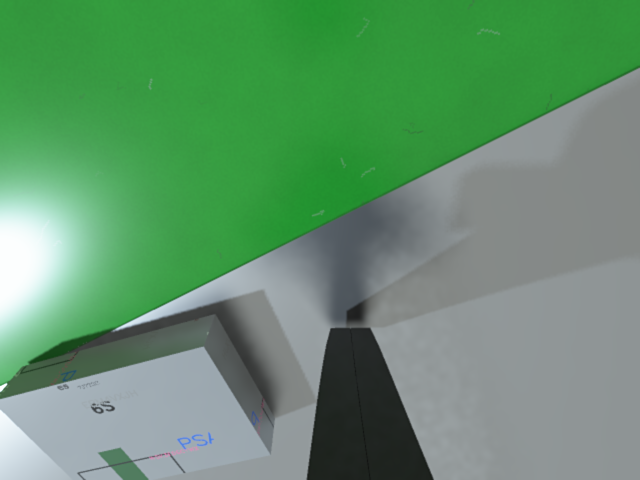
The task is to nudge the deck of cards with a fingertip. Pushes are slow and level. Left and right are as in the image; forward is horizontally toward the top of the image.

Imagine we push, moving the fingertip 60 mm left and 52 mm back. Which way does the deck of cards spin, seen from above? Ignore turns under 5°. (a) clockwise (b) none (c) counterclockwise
a
